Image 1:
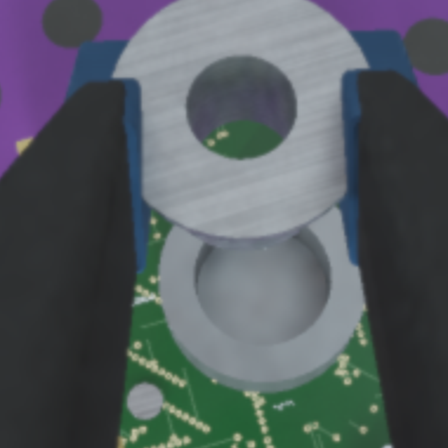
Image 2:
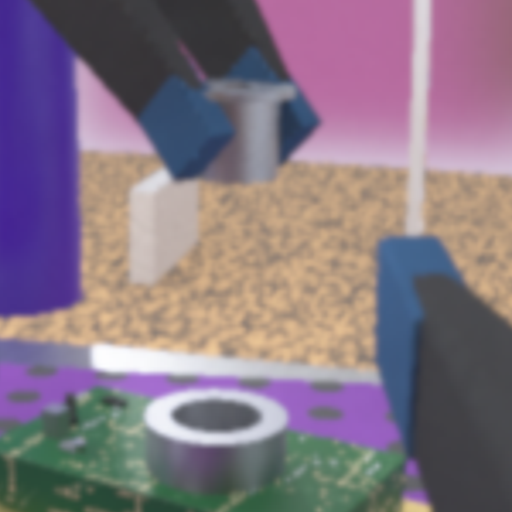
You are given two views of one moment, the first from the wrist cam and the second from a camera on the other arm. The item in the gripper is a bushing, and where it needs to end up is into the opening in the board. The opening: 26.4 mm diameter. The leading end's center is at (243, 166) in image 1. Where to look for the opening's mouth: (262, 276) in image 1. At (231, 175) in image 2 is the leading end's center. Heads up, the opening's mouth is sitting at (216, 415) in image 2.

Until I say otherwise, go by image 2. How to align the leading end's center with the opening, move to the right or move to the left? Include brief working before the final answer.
Leading end at (231, 175), opening at (216, 415)
Gap along the axis ≈ 67.7 mm
Pushed straight in, it lands at (227, 412)
Its miss has a component of 10.8 px to the right
Scale that way ≈ 3.55 px/mm
Offset = 10.8 / 3.55 = 3.0 mm
So: Left

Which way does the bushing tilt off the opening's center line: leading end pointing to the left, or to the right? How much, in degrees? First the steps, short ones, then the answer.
Leading end at (231, 175)
20 mm back along its center line: (233, 100)
If it were straight, that would be at (232, 100)
The difference has a component of 0.7 px to the right
At about 3.81 px/mm, that's 0.7 / 3.81 = 0.2 mm
Its rear end leans asin(0.2 / 20) = 1° that way, so its leading end points to the left
So: 1° left
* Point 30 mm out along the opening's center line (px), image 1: (265, 237)
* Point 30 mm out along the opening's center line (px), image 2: (218, 313)
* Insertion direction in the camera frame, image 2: [0.01, 0.95, 0.32]
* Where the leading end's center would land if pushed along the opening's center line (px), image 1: (243, 273)

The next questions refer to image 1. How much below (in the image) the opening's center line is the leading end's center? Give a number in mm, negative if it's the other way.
-0.6

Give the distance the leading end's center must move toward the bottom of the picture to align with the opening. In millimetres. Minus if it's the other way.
0.6
